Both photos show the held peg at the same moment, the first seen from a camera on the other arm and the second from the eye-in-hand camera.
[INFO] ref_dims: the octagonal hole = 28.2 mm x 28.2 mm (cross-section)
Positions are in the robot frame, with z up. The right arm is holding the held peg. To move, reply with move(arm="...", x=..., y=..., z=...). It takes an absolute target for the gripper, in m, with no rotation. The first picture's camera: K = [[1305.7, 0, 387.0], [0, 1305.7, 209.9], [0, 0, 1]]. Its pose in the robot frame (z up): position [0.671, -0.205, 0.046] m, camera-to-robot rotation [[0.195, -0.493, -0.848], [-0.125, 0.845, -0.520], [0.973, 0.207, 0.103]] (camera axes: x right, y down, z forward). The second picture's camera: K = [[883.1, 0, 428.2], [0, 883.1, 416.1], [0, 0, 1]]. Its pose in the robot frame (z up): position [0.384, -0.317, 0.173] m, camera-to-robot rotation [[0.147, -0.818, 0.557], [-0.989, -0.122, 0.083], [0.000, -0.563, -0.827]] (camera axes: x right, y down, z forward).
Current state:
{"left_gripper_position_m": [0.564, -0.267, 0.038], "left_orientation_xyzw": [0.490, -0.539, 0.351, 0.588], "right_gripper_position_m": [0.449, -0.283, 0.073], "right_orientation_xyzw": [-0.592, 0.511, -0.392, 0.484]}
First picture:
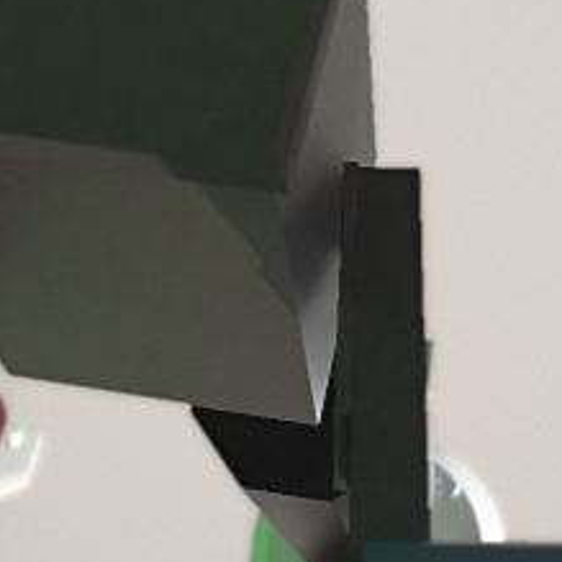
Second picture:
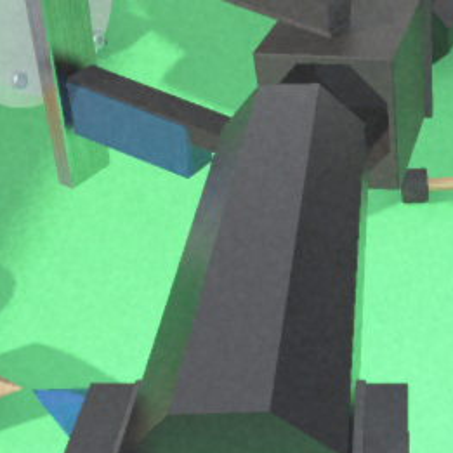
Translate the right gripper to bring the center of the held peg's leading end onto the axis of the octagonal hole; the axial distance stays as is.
move(arm="right", x=0.447, y=-0.282, z=0.065)
